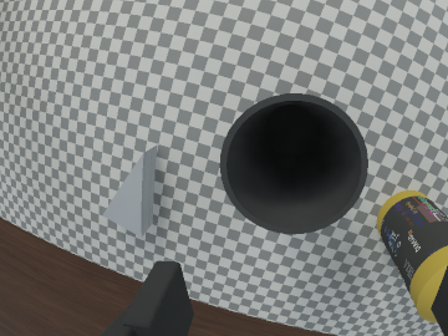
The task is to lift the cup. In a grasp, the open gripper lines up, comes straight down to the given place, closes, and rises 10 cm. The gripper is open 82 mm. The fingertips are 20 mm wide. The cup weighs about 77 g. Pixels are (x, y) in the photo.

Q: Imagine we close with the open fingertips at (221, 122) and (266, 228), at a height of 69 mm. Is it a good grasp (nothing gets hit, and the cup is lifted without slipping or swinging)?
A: No
